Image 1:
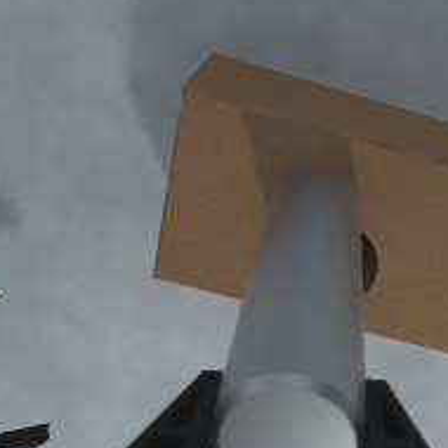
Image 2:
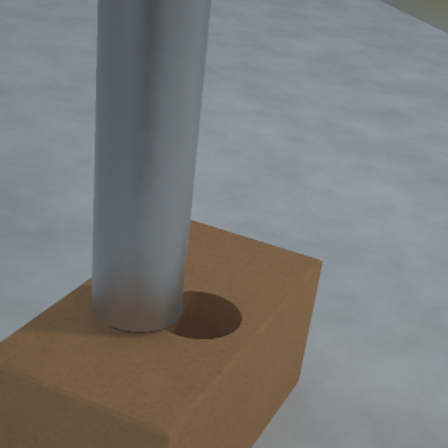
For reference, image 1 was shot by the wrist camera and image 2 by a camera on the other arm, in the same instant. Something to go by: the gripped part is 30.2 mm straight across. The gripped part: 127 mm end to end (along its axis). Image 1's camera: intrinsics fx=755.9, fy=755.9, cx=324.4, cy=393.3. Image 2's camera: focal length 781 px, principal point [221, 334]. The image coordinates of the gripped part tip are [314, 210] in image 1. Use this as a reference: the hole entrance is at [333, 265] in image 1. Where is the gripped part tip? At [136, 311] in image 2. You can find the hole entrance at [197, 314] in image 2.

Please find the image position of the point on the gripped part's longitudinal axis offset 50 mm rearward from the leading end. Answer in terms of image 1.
[307, 274]
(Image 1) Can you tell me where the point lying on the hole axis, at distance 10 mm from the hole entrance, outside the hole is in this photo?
[333, 277]
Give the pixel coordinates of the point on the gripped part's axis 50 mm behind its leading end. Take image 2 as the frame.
[144, 171]
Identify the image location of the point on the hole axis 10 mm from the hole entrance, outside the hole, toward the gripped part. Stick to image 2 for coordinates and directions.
[200, 288]
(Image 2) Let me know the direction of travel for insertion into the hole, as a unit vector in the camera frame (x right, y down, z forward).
[-0.11, 0.83, 0.55]
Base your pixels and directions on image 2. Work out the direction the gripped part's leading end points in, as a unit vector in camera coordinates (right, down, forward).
[-0.11, 0.83, 0.55]
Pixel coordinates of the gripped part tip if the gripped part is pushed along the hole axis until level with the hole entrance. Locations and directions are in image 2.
[136, 312]
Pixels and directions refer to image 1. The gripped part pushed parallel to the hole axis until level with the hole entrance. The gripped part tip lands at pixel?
[314, 210]
